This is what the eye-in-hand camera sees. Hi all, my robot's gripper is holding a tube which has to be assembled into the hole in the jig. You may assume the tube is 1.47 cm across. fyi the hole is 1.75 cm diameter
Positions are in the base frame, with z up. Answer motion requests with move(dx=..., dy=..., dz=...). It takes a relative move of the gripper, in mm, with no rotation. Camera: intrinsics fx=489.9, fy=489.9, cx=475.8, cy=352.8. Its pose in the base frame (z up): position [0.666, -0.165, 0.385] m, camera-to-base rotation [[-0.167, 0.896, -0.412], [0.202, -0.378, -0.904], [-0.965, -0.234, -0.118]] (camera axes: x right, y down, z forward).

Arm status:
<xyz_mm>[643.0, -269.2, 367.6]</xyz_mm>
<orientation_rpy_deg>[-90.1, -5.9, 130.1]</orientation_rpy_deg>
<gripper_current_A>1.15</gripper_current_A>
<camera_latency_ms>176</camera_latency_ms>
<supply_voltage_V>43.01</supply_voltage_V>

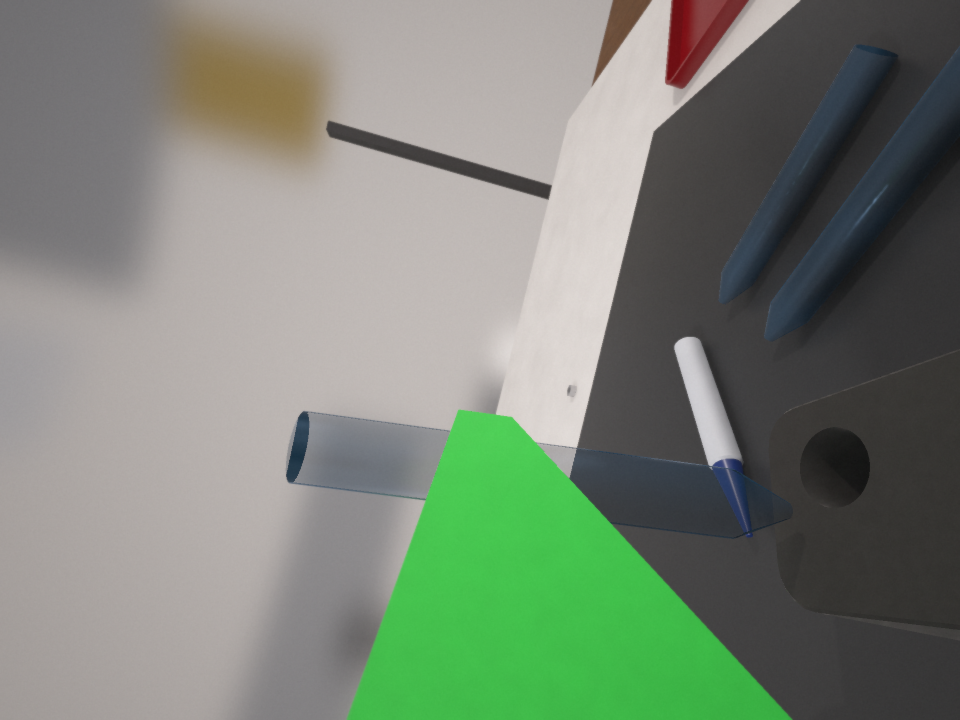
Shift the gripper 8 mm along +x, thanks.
move(dx=8.0, dy=0.0, dz=0.0)
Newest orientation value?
[-90.1, -5.9, 130.1]
